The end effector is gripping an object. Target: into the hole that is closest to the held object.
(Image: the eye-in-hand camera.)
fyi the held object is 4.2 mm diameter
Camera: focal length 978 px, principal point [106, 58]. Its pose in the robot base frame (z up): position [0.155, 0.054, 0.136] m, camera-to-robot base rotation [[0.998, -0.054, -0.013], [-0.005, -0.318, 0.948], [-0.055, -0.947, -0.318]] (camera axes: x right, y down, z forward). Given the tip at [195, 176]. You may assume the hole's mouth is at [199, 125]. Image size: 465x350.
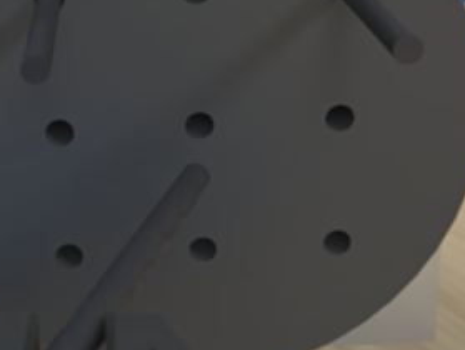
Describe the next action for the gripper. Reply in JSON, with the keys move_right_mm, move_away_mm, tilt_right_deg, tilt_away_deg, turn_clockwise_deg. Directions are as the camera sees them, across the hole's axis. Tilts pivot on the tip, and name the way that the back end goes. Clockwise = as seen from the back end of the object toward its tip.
{"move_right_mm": 2.5, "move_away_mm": 6.6, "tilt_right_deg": 16, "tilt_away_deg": 11, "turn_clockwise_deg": 0}
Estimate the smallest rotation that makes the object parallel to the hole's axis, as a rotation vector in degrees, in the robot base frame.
[7, 0, 18]
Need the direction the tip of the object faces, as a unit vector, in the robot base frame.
[0.30, 0.94, -0.12]
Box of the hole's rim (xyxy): [185, 112, 214, 139]
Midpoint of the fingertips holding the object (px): [72, 334]
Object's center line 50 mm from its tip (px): [86, 331]
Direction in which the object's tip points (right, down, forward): [0.31, -0.20, 0.93]
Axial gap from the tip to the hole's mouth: 33.8 mm
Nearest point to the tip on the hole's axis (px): [220, 211]
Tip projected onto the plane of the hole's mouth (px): [178, 96]
